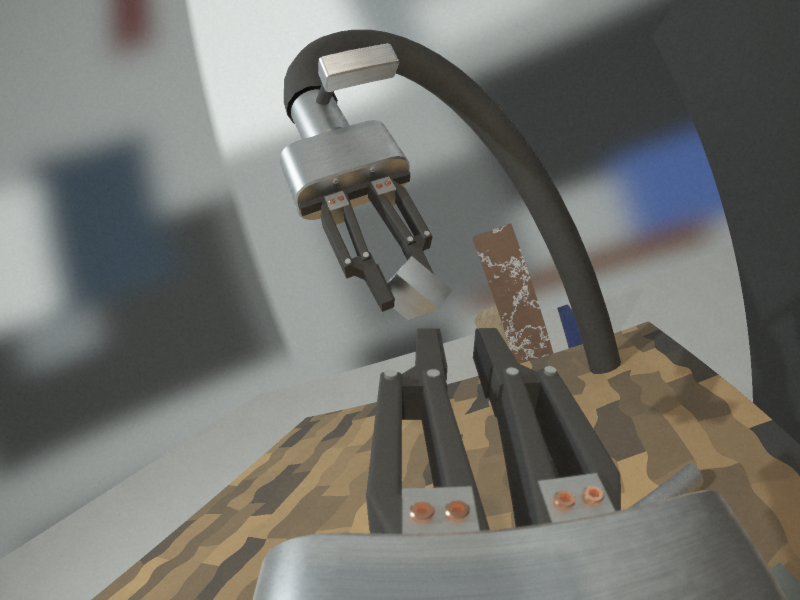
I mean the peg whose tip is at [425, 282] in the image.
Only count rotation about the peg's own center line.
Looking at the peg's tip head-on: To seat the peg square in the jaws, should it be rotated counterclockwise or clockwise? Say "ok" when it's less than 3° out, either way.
Clockwise
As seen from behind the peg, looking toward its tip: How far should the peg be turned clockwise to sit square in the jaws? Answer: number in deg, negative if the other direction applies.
-29
